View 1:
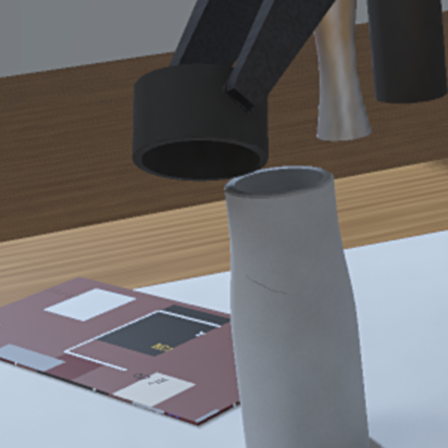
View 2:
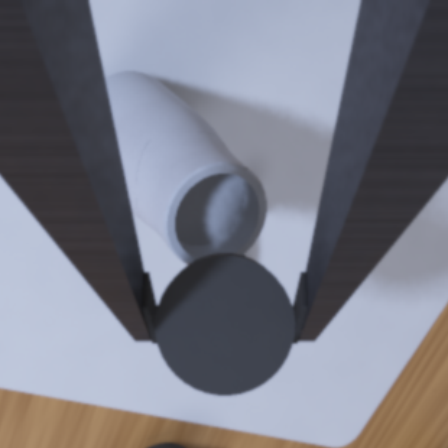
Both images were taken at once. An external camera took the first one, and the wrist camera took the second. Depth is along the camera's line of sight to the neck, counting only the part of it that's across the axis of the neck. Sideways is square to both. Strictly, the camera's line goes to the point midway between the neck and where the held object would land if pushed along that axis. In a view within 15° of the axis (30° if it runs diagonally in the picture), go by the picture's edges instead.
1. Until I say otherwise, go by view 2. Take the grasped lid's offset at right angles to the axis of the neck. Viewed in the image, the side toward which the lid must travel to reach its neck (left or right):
Right
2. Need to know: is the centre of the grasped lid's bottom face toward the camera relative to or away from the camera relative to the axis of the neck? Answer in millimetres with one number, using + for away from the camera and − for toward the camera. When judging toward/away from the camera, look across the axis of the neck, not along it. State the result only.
15.7
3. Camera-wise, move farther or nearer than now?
Nearer
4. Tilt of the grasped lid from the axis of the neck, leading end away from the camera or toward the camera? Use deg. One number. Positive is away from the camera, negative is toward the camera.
33
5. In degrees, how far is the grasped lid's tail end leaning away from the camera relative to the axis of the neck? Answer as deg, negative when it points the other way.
-33
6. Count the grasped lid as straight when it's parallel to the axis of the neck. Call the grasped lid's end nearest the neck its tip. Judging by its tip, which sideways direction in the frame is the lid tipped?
Right
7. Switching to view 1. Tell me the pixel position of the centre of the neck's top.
(278,180)
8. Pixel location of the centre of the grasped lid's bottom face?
(200,160)
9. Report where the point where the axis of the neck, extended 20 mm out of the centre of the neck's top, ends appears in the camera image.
(269,99)
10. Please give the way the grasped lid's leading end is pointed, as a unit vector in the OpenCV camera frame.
[0.04, 0.94, -0.34]
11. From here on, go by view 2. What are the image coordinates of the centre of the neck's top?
(217,218)
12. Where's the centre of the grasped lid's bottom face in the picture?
(224,317)
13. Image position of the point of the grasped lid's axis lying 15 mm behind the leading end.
(224,326)
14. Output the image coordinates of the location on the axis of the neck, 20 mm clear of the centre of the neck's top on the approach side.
(253,255)
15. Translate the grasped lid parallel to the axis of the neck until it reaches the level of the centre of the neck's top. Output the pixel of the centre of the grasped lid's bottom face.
(209,298)
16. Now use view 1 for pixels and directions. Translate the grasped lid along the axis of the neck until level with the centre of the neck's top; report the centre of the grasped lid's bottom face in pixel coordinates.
(205,202)
